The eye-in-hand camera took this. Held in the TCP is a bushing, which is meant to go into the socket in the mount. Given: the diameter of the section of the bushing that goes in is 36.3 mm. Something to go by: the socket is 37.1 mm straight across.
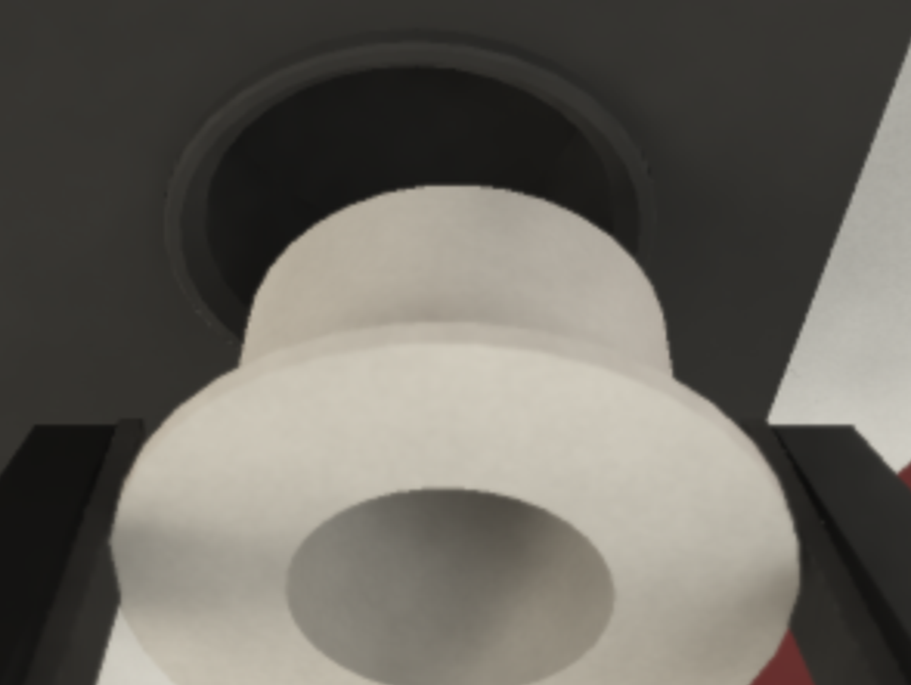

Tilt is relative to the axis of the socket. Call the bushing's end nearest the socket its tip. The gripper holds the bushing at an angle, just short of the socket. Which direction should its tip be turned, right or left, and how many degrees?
Left, 3 degrees
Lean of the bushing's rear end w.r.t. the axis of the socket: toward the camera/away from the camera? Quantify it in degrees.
8° toward
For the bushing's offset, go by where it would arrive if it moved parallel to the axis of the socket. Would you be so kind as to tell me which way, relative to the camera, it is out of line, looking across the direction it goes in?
Away from the camera
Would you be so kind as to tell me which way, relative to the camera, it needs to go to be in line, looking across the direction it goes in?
Toward the camera
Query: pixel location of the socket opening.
(409, 248)
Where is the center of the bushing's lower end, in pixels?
(454, 358)
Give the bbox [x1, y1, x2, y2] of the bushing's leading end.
[248, 186, 666, 499]
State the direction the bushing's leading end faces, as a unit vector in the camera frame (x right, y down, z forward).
[0.06, -0.66, 0.75]
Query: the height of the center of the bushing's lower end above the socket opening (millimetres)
10.0
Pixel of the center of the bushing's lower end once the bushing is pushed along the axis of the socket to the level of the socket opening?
(450, 276)
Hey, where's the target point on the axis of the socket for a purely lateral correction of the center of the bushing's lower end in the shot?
(411, 331)
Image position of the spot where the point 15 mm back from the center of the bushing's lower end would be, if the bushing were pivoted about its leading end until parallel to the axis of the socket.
(461, 502)
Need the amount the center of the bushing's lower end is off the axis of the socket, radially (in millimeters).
5.3
